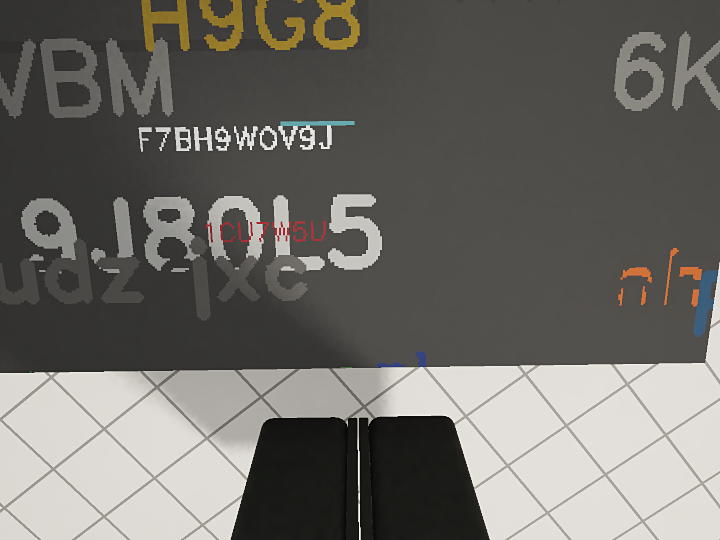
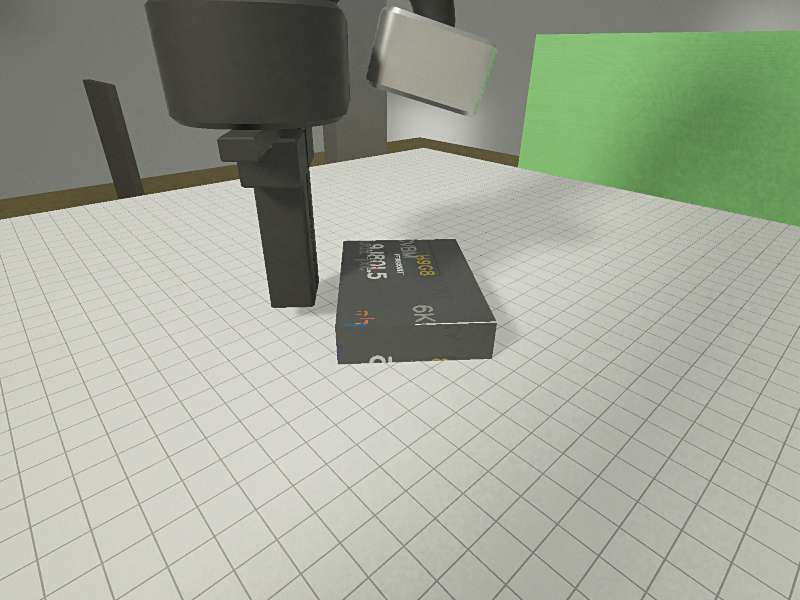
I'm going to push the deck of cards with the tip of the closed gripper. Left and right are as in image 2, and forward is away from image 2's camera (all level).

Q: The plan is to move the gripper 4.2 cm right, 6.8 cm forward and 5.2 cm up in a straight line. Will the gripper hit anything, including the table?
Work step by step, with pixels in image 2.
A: Path of the gripper's tip: (296, 292) to (393, 143)
Height above the table: 0.9 cm to 6.1 cm
Nothing is in the way.
Answer: No.
